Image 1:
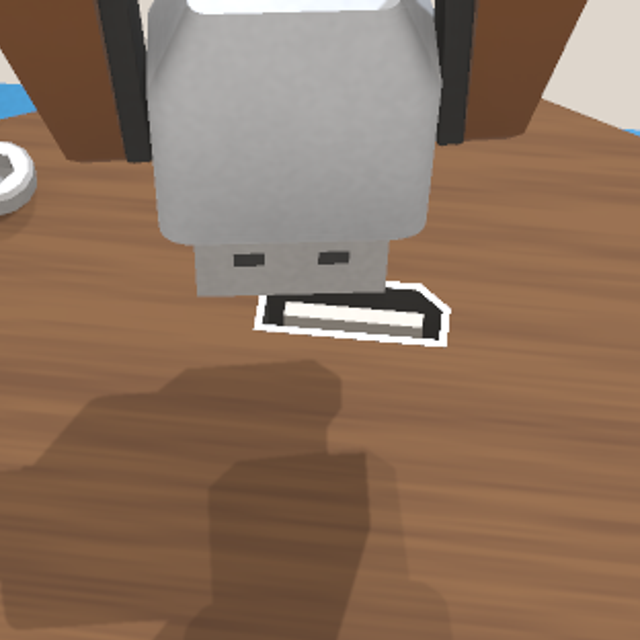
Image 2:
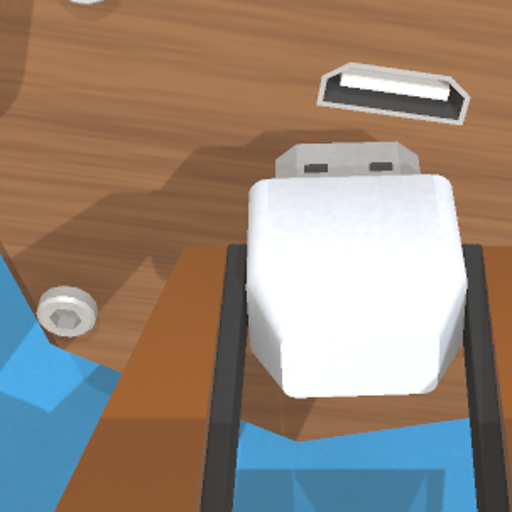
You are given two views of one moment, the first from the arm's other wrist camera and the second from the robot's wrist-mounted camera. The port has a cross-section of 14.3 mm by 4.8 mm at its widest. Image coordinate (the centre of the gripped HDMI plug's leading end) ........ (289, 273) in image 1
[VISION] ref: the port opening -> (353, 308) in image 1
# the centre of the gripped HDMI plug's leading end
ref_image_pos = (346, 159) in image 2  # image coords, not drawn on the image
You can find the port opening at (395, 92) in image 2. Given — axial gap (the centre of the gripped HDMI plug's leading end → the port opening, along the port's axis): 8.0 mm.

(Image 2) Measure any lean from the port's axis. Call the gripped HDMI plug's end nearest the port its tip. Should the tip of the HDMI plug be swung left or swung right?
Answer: It should be swung right.
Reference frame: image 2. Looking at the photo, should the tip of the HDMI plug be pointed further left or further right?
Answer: It should be pointed further right.
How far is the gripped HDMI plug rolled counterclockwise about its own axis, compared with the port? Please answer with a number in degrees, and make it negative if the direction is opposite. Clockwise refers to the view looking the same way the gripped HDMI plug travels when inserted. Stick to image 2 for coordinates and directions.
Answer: 10.0
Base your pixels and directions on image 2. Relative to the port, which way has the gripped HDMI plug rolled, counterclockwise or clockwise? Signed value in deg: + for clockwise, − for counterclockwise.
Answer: -10.0
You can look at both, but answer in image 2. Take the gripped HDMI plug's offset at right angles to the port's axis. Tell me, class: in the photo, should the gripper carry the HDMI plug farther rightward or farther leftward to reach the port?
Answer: It should carry it farther rightward.
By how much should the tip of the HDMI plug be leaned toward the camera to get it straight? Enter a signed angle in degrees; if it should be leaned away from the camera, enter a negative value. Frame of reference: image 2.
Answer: 2.8°
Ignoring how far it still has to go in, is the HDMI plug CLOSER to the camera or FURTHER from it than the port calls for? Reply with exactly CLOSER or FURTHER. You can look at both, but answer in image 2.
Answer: FURTHER
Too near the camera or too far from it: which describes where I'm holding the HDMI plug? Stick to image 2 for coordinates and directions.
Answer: Too far from it.
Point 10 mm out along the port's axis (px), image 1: (353, 229)
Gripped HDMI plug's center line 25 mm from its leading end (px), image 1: (292, 12)
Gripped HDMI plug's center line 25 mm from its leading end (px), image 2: (358, 338)
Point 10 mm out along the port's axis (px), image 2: (397, 154)
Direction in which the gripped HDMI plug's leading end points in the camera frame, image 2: [-0.04, -0.62, 0.78]
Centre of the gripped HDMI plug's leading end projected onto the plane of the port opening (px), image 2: (347, 110)
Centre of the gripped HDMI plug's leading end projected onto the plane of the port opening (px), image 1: (293, 334)
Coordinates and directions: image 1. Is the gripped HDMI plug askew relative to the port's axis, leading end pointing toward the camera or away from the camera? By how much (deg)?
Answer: Toward, 2.9 degrees
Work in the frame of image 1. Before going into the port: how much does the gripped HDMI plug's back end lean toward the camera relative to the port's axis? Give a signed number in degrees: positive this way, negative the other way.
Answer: -2.9
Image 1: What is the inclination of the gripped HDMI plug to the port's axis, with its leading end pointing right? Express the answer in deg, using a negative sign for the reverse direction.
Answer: -2.4
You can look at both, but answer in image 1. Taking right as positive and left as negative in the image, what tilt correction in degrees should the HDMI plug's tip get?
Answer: 2.4°
